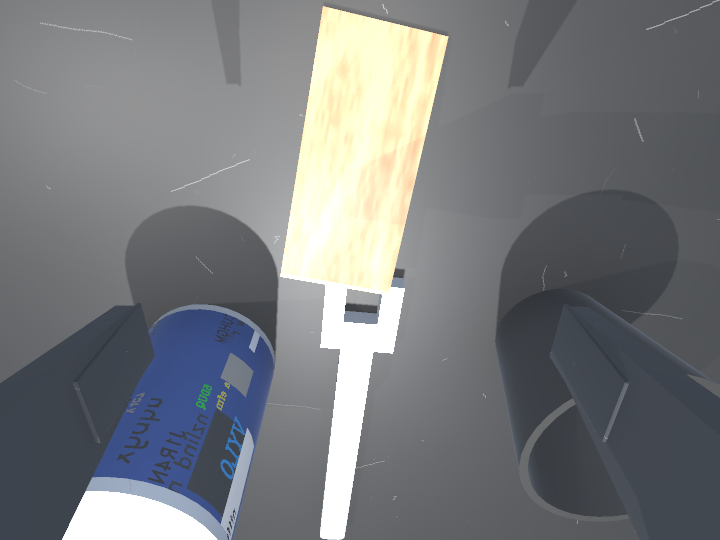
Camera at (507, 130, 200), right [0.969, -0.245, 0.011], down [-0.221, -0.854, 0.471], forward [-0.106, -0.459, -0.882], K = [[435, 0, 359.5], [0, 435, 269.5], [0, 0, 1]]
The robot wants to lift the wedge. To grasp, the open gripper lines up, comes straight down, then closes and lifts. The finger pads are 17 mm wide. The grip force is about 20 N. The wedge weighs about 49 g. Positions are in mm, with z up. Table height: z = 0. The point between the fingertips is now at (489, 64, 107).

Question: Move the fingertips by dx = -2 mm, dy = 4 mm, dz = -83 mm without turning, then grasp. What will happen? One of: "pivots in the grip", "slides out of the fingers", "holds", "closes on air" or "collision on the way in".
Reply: closes on air

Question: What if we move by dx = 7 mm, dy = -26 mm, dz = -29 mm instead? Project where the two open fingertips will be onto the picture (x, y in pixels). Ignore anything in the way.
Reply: (236, 334) and (544, 335)

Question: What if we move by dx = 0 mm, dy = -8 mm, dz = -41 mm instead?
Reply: (207, 279) and (510, 280)

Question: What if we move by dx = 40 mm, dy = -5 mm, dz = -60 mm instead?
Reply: (319, 225) and (599, 226)

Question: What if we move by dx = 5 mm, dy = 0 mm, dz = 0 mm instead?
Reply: (165, 326) and (574, 327)

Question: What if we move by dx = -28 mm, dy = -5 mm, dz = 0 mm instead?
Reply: (61, 365) and (452, 366)

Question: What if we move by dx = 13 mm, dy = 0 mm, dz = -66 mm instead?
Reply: (249, 223) and (521, 224)

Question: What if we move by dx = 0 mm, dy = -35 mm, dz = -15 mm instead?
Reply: (217, 386) and (541, 386)
